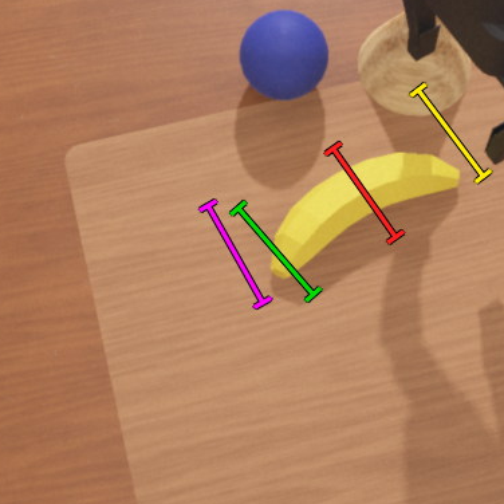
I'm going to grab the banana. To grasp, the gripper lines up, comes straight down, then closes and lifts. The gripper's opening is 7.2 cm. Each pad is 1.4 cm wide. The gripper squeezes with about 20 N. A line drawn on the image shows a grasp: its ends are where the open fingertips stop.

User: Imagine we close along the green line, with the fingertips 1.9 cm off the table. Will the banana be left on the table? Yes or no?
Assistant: Yes
